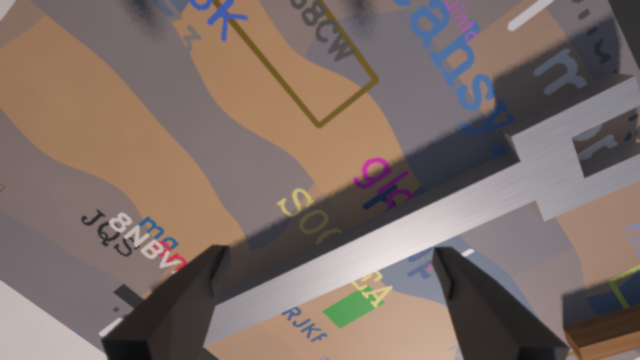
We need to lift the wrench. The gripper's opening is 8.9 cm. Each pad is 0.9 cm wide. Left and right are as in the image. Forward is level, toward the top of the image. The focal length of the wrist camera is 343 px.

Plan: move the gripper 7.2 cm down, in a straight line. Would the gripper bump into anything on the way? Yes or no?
Yes

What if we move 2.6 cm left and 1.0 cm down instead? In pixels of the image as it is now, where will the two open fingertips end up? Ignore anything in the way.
(182, 239) and (371, 241)
